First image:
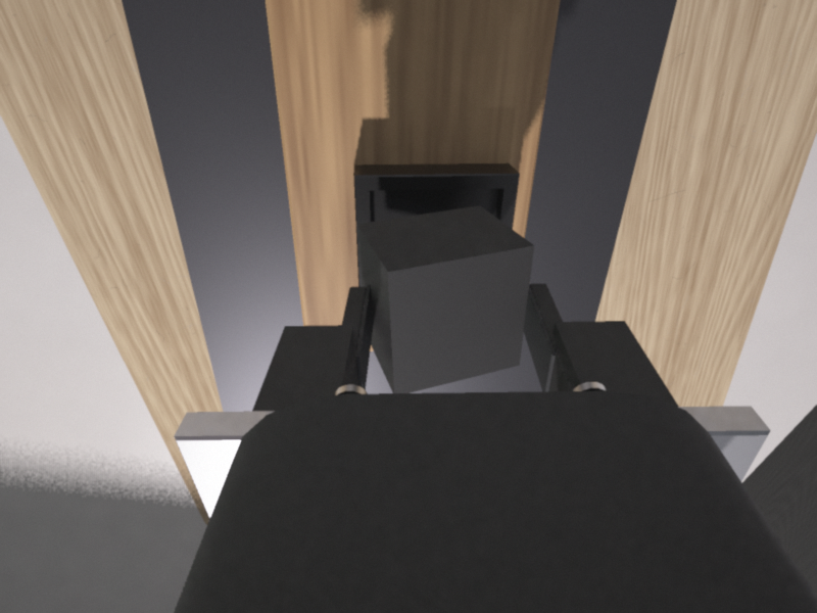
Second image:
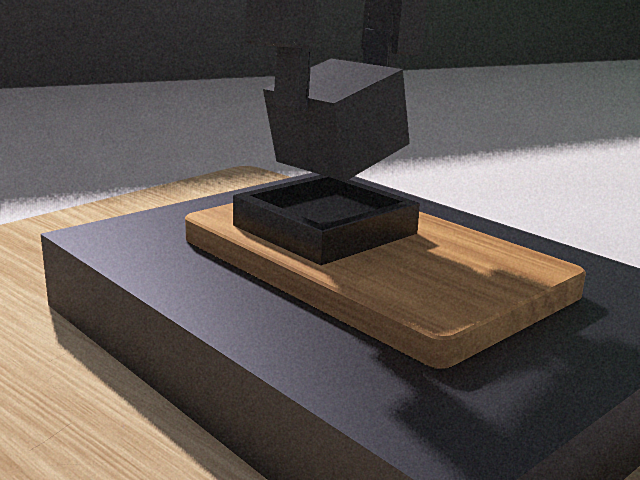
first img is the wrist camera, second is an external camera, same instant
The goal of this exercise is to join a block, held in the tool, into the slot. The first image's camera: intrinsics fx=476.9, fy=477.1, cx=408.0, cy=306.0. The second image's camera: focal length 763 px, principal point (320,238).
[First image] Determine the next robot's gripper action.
Swing the block's back end 12 deg left and 4 deg toward the camera, pivoting on its leading end. Roll it 2 deg clockwise, as seen from its back end. Move the block 5.7 mm right and 3.2 mm away from the camera. Then guide it straight in.
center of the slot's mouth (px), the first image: (434,252)
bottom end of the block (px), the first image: (421,272)
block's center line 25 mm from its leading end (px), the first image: (456,317)
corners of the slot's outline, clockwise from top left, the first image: (369,190), (504,188), (490,304), (372,308)
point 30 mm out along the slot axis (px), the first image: (451,299)
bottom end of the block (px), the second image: (342,152)
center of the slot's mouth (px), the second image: (326,198)
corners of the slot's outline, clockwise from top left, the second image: (249,195), (328,176), (403,201), (322,224)
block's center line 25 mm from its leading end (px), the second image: (333,87)
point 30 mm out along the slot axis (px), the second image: (328,118)
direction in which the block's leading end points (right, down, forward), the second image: [0.14, 0.86, 0.49]
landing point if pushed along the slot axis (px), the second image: (340,196)
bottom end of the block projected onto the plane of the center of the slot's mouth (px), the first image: (414,248)
